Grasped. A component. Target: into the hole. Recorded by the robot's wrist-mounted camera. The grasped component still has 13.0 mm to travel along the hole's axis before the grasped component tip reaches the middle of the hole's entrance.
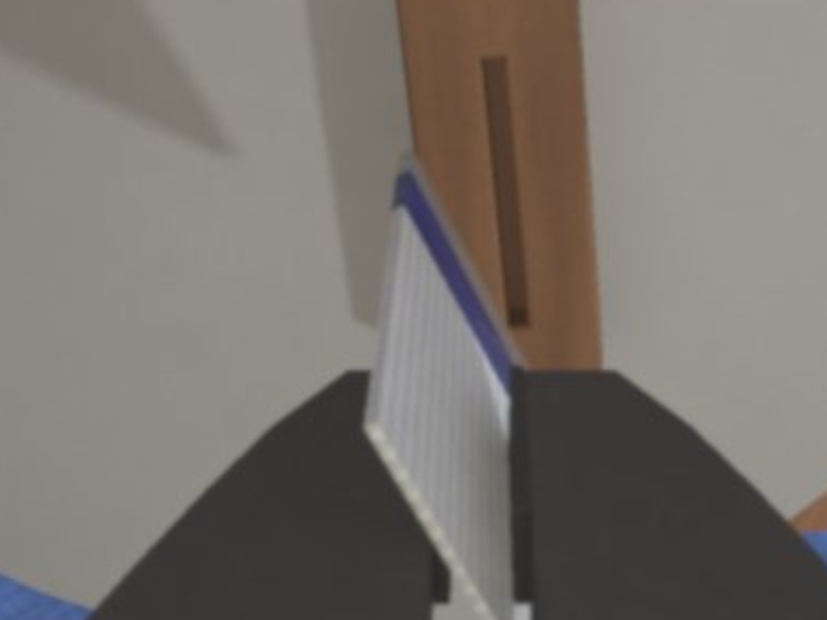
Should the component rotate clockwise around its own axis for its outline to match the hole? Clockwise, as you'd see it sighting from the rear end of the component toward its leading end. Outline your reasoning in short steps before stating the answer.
Across its leading end, its midline runs from (469, 284) to (482, 279)
Matched to the hole, that would run from (468, 282) to (482, 281)
So it's rolled about 20° counterclockwise
Final answer: Yes

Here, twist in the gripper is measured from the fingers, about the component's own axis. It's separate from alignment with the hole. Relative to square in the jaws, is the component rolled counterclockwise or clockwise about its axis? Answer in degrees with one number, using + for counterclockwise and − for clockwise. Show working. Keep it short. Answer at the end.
Across its leading end, its midline runs from (469, 284) to (482, 279)
Square in the fingers, that would run from (468, 282) to (482, 282)
So it's rolled about 26° counterclockwise
Final answer: 26

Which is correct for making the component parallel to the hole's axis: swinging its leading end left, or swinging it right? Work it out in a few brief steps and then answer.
Leading end at (475, 282)
30 mm back along its center line: (473, 517)
If it were straight, that would be at (440, 503)
The difference has a component of 34.4 px right
At about 17.95 px/mm, that's 34.4 / 17.95 = 1.9 mm
Its rear end leans asin(1.9 / 30) = 4° that way, so its leading end points left
Final answer: Right

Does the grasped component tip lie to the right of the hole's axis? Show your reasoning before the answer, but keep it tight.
Leading end at (475, 282), hole at (504, 199)
Gap along the axis ≈ 13.0 mm
Pushed straight in, it lands at (485, 217)
Its miss has a component of 16.4 px left
Scale that way ≈ 12.16 px/mm
Offset = 16.4 / 12.16 = 1.3 mm
Final answer: No

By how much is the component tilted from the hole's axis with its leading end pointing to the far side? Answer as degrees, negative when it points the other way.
-1

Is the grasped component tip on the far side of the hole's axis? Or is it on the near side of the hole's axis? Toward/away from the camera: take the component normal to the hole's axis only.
Far side
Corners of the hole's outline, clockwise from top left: (480, 59), (502, 57), (527, 326), (506, 328)
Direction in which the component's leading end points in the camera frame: [0.00, -0.48, 0.88]
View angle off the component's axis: 26 degrees
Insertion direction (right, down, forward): [0.06, -0.45, 0.89]
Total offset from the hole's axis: 2.3 mm
